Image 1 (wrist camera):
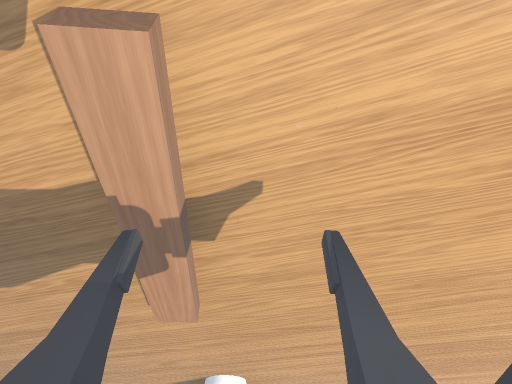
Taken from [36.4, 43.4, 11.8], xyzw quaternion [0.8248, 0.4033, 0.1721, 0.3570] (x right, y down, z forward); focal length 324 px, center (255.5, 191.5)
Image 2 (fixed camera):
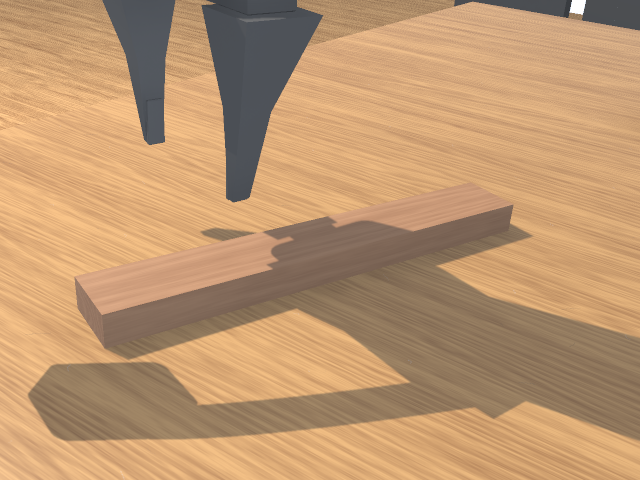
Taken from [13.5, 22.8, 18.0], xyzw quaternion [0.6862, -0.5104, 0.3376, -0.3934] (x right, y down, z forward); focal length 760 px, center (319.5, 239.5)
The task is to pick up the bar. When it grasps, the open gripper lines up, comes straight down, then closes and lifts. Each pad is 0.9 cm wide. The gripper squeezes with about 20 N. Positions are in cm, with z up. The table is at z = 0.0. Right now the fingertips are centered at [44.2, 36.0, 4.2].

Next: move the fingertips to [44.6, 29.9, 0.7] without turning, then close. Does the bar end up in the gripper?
Yes

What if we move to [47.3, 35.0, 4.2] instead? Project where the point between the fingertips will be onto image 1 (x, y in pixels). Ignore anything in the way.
[257, 273]

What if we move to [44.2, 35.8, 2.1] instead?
[230, 198]

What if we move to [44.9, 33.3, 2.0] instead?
[201, 227]

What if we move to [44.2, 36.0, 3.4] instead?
[232, 220]

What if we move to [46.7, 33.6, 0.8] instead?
[231, 221]

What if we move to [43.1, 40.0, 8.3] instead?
[317, 295]

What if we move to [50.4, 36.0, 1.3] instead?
[306, 245]
